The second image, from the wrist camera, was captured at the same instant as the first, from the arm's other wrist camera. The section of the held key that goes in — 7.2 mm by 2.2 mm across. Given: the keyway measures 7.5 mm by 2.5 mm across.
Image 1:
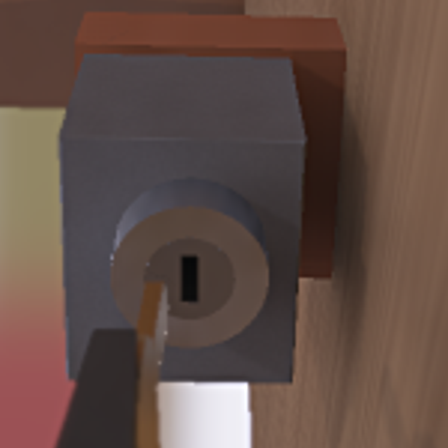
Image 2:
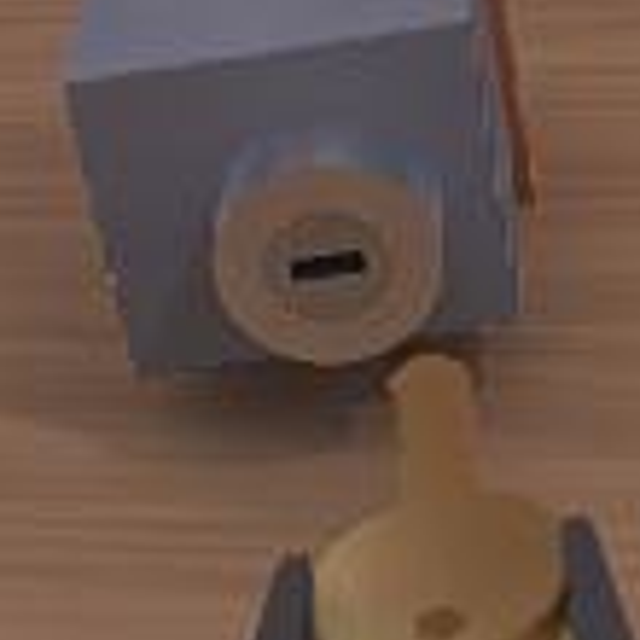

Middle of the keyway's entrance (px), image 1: [189, 279]
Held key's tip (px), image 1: [158, 298]
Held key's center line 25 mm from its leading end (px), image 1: [140, 403]
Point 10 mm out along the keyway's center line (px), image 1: [188, 312]
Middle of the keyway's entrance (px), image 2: [328, 265]
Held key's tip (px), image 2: [426, 365]
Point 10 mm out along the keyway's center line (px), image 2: [325, 321]
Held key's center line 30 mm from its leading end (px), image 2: [441, 572]
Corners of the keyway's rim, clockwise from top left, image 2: [288, 260], [363, 249], [367, 271], [293, 282]
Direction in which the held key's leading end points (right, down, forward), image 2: [-0.03, -0.37, 0.93]
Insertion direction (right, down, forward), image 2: [0.00, -0.41, 0.91]
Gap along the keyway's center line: 25.2 mm
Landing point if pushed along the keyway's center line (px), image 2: [424, 220]
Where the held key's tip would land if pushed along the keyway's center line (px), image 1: [165, 214]
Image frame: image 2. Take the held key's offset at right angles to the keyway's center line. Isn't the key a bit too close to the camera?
Yes
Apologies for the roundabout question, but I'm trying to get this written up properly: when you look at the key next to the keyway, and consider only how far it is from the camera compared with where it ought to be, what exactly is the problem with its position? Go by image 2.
It's too close to the camera
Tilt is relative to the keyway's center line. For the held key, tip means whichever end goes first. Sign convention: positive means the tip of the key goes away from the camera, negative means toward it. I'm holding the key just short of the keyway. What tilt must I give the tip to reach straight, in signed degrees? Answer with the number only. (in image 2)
-2
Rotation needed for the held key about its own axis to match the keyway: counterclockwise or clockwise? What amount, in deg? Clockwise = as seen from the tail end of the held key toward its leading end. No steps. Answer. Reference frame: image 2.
Clockwise, 4 degrees
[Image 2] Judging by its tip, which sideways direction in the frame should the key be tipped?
Right
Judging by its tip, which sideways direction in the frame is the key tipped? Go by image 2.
Left
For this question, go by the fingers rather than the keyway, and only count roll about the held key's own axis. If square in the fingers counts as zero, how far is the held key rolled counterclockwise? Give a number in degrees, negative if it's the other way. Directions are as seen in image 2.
4
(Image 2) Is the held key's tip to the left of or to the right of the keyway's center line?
Right
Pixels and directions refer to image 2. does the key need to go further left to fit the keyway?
yes
